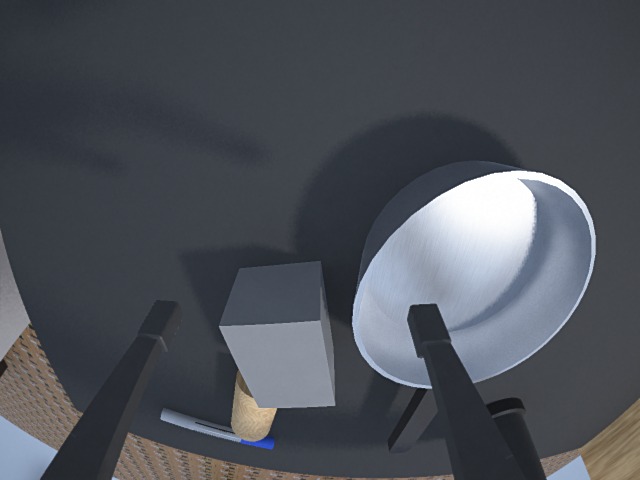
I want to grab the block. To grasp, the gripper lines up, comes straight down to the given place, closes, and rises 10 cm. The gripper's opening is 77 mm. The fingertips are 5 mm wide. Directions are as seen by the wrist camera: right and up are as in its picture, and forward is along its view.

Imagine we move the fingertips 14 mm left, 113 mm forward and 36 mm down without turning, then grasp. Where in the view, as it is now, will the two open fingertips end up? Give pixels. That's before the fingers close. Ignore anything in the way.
[233, 324] and [341, 326]

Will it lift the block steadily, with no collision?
Yes.

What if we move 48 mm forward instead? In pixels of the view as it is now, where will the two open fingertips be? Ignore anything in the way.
[222, 289] and [381, 290]

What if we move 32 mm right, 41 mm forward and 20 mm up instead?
[284, 248] and [448, 248]

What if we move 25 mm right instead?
[250, 312] and [474, 308]

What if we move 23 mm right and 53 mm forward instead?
[269, 288] and [422, 287]
